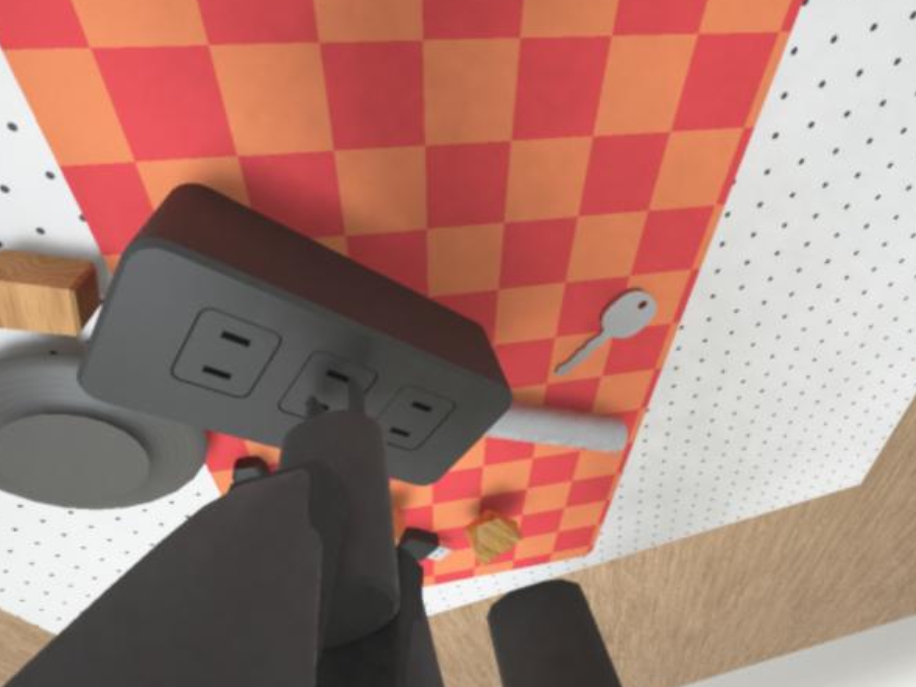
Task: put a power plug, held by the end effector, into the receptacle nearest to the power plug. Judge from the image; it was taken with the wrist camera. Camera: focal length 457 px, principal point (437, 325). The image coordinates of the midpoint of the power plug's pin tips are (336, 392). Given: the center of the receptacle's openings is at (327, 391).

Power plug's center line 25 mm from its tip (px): (333, 463)
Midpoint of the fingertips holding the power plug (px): (337, 529)
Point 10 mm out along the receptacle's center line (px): (327, 417)
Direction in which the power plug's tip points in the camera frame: [-0.16, -0.55, 0.82]
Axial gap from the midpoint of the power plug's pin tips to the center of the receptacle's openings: 0.28 cm
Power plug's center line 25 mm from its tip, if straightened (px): (336, 466)
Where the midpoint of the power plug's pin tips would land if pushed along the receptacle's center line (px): (336, 385)
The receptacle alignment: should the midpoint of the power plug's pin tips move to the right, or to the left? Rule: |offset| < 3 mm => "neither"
neither
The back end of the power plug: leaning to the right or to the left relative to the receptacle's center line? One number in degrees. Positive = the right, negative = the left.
-1
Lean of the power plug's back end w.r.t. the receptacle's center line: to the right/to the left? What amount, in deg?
1 deg left
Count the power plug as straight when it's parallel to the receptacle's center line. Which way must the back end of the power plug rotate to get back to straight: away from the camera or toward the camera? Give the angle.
Away from the camera, 3°
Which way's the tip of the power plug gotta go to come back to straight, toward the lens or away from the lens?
Toward
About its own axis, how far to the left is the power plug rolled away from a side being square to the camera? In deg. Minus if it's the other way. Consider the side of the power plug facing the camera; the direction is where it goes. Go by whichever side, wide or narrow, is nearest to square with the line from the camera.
32
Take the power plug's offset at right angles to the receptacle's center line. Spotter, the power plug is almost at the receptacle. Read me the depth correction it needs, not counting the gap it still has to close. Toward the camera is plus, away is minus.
-2.0 mm
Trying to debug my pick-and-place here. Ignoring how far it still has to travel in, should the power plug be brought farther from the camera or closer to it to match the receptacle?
Farther
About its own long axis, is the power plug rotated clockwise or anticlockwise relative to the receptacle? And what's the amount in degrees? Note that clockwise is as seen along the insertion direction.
32 deg clockwise
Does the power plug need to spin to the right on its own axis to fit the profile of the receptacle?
No
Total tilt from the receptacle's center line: 3 deg
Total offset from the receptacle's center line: 0.31 cm
